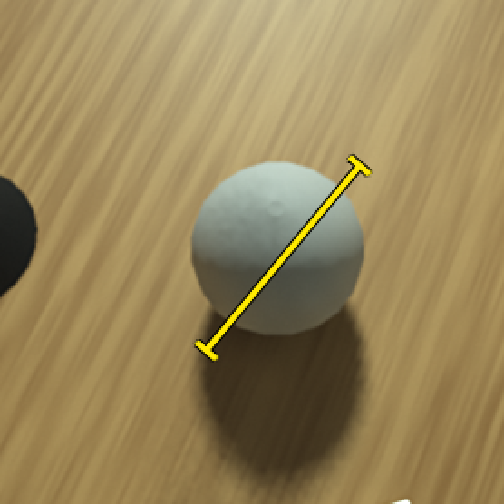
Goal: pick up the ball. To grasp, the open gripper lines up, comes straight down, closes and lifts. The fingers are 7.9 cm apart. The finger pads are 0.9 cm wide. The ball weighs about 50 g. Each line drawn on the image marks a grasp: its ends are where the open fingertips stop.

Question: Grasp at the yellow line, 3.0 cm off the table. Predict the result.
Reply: It's held firmly, and lifts cleanly.
